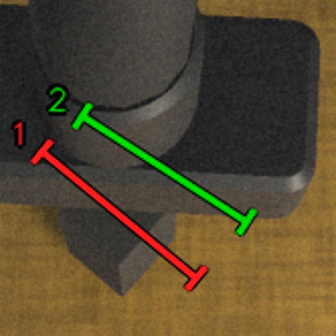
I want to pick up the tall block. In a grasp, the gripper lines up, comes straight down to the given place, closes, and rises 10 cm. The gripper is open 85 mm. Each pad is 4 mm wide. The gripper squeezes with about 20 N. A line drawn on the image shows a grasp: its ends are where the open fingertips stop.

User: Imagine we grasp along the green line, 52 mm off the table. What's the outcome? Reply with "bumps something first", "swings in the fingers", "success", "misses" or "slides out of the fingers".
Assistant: misses
